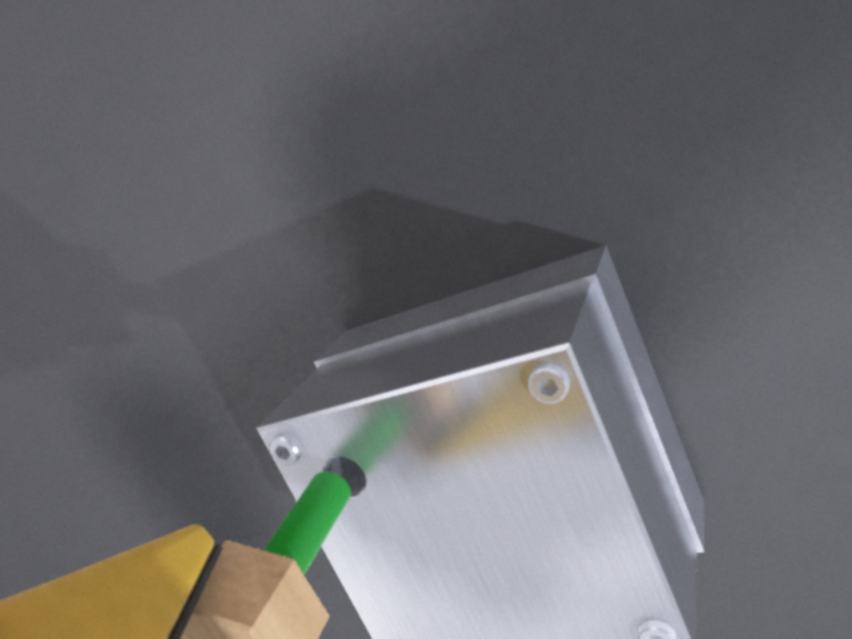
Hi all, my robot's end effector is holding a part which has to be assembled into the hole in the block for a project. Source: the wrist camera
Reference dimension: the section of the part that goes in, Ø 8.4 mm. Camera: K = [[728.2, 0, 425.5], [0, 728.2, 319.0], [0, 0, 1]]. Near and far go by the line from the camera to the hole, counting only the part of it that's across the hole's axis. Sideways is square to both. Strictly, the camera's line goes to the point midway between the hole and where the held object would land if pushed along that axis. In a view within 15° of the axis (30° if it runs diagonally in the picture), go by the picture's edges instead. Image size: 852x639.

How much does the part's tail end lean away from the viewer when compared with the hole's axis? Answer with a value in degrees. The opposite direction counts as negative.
1
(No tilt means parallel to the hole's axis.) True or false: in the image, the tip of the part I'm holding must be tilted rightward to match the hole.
True
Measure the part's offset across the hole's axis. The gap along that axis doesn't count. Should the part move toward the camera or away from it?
toward
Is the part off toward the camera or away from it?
away
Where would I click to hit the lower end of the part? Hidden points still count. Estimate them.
(332, 486)
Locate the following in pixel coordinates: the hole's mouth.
(344, 476)
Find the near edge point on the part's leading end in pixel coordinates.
(339, 476)
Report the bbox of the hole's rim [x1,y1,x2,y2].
[324, 457, 365, 495]
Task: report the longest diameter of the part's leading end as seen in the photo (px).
34 px
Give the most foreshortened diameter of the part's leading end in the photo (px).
24 px
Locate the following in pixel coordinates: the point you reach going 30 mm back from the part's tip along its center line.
(259, 600)
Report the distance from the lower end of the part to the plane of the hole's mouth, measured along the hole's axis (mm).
2.2 mm
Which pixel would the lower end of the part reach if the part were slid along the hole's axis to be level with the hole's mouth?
(337, 479)
